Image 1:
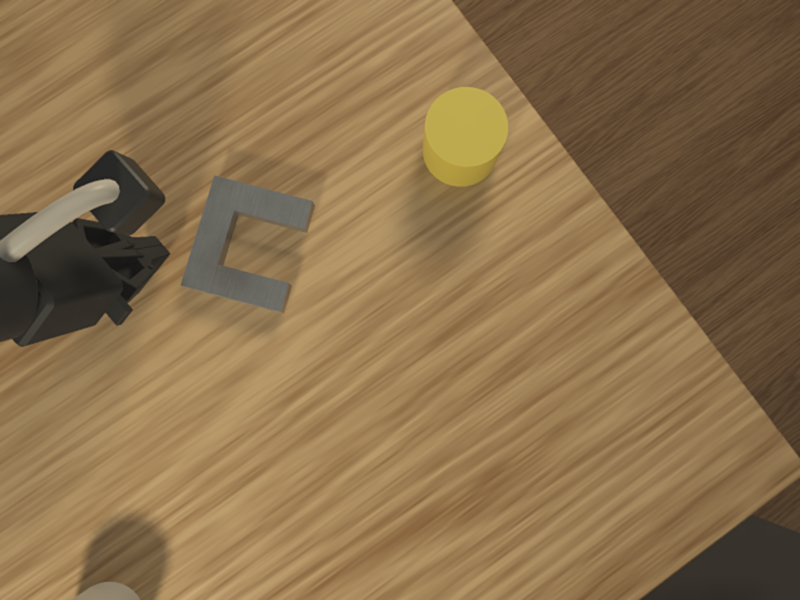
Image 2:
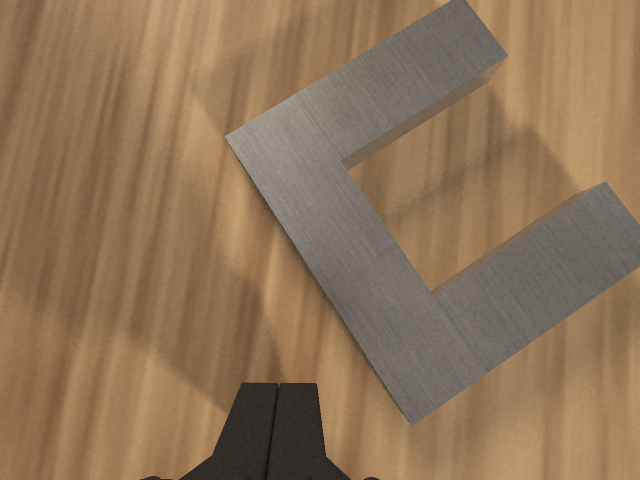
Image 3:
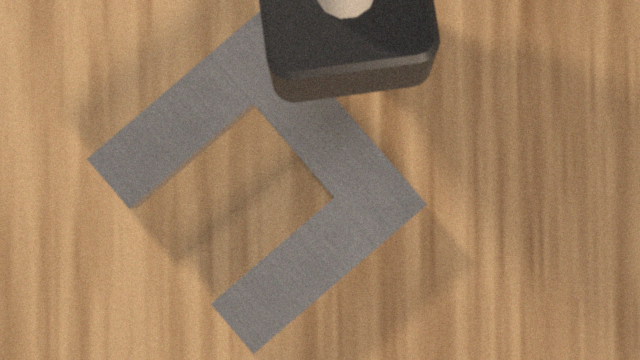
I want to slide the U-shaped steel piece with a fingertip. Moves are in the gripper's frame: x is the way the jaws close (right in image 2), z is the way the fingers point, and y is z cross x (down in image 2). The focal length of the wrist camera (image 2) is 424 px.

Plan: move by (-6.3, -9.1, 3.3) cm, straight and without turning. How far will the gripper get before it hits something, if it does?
All the way
